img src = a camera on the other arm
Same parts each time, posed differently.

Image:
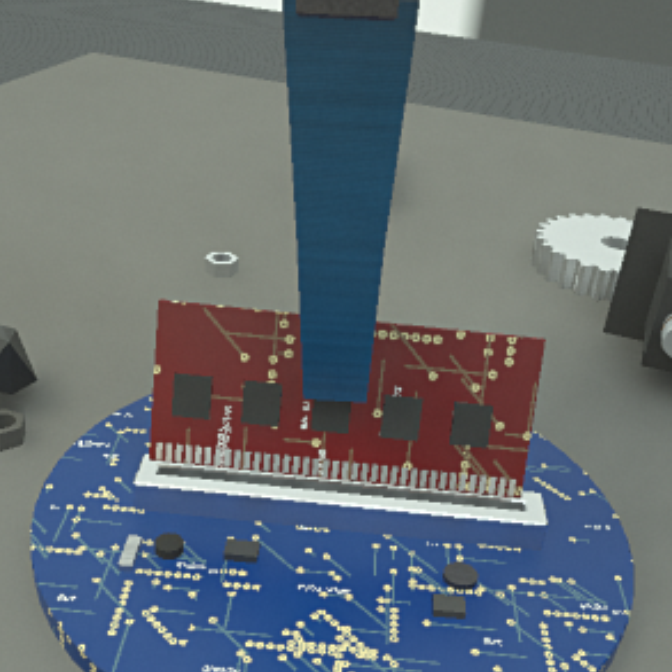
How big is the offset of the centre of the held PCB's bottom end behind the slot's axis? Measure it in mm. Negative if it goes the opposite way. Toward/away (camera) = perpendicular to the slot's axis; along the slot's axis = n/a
-2.7
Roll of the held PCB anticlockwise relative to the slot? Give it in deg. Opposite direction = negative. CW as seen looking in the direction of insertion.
0
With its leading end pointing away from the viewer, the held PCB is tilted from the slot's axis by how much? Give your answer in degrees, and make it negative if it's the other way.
-21
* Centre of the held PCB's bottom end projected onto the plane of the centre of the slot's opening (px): (332, 494)

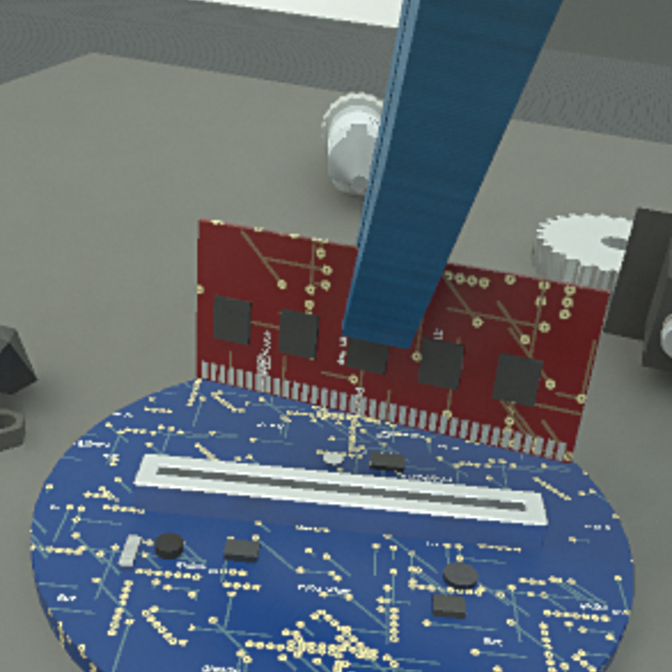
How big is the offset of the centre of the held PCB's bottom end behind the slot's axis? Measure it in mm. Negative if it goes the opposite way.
-3.5
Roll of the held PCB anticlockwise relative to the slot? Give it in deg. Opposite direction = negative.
-18
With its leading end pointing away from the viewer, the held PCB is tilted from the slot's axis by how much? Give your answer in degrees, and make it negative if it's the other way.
-6
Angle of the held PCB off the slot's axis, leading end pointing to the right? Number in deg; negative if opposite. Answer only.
1
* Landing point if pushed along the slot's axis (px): (362, 500)

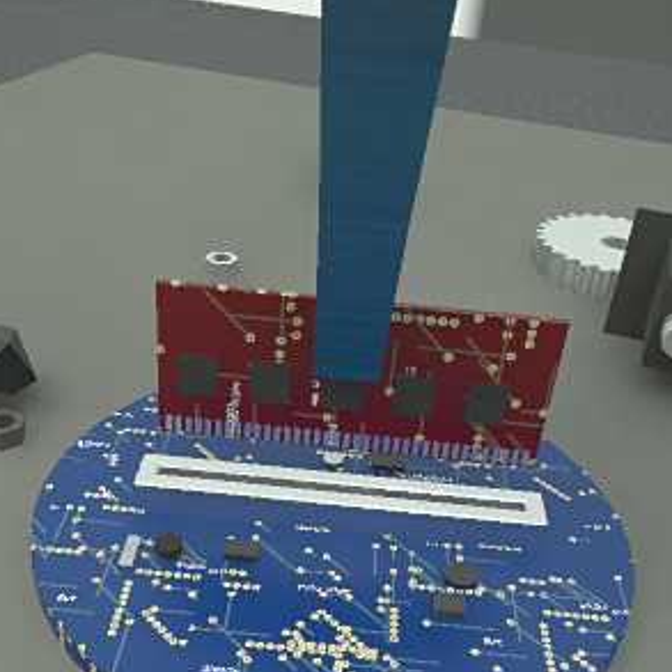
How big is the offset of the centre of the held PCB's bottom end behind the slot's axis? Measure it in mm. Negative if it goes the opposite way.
0.0
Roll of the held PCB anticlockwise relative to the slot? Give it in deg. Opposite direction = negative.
0
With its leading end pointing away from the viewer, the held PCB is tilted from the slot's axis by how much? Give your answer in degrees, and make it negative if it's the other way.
0
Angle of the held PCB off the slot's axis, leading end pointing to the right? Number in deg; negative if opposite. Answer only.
0
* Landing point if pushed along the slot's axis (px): (341, 487)

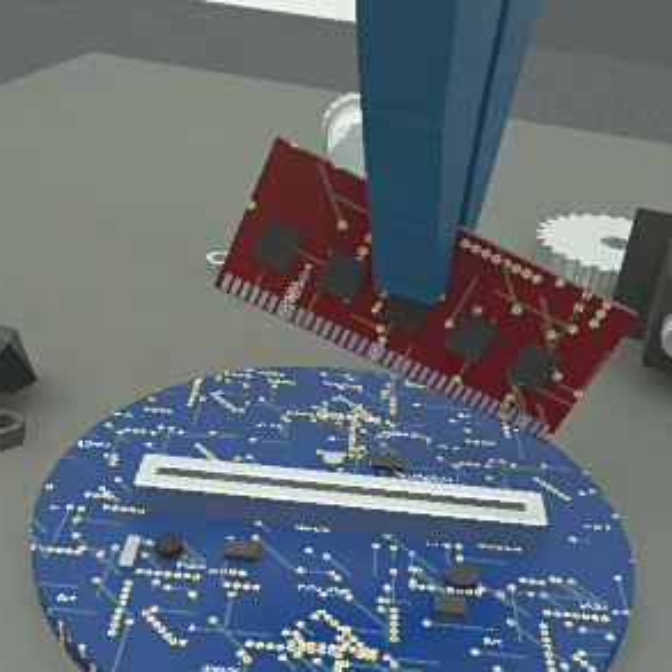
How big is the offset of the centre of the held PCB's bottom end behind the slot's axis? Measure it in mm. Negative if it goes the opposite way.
12.0
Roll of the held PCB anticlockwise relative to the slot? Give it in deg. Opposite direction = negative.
-4
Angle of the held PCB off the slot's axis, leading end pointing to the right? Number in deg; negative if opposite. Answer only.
-20
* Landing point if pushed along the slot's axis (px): (371, 458)

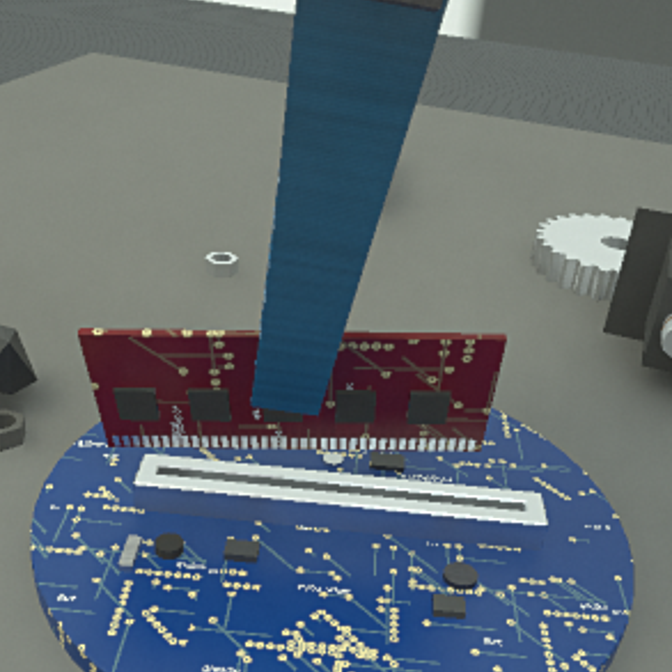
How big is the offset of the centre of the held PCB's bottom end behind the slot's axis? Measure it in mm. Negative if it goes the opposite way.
1.0
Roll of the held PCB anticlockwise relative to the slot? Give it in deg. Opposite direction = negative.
4
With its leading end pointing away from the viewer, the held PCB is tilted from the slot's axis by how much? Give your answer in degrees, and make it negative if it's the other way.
18
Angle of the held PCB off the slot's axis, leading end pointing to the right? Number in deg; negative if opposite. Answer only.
3
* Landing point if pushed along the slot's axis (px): (292, 479)

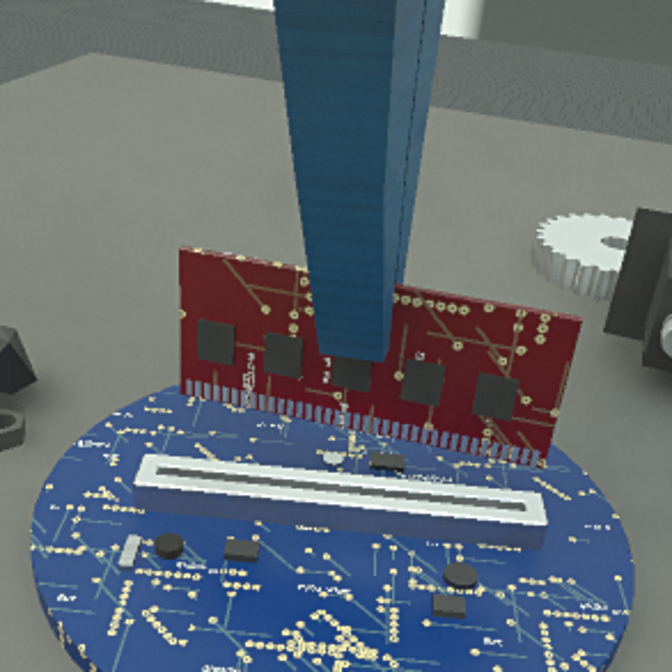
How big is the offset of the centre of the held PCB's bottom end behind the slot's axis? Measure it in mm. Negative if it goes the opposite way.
3.1
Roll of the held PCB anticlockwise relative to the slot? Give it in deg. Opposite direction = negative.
-11
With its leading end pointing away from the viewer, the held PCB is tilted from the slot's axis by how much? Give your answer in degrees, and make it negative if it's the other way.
0
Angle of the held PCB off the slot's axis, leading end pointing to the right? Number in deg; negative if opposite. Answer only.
0
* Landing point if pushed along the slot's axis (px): (350, 479)

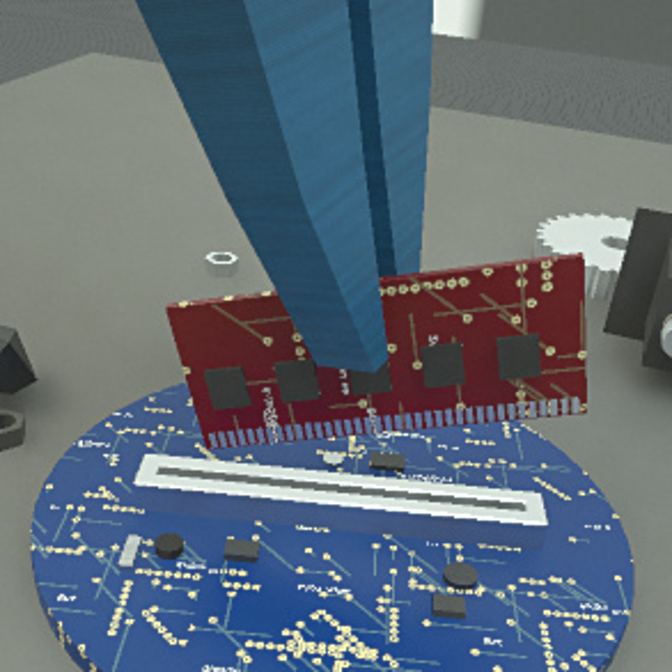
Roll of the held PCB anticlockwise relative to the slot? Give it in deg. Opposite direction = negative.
-2
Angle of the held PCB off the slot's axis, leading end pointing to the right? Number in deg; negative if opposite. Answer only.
14
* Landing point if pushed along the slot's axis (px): (381, 492)

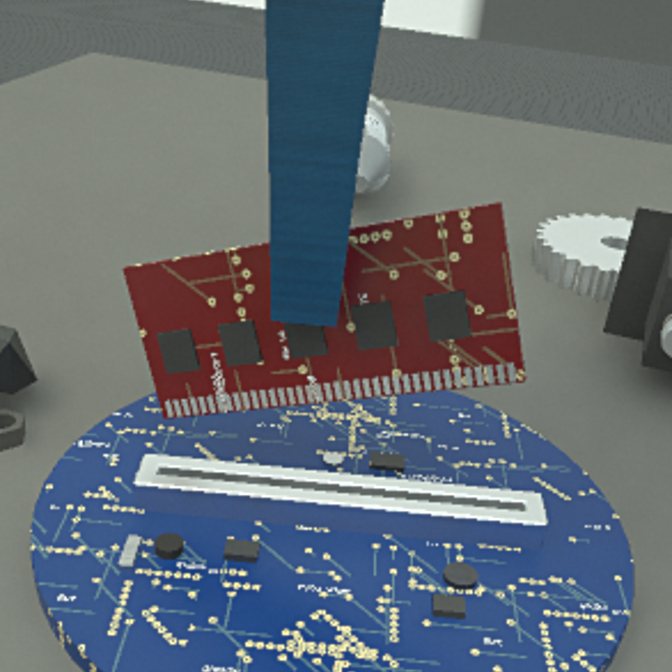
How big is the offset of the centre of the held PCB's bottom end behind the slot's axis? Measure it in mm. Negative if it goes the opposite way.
1.4
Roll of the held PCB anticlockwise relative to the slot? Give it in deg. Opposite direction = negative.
-14
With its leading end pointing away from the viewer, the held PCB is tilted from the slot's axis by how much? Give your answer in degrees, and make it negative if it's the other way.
-14
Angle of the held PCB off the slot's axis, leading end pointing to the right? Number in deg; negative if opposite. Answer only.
17
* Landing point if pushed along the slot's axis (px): (324, 481)
